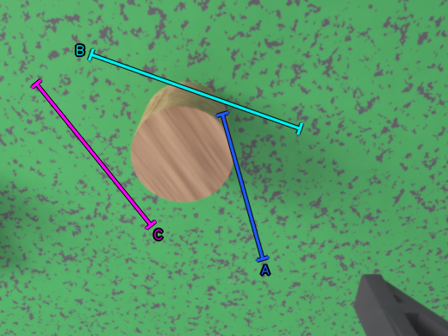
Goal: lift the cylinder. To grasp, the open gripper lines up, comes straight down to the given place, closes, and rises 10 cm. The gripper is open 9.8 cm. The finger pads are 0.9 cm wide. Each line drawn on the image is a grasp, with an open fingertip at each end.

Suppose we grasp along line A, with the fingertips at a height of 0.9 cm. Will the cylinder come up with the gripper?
No
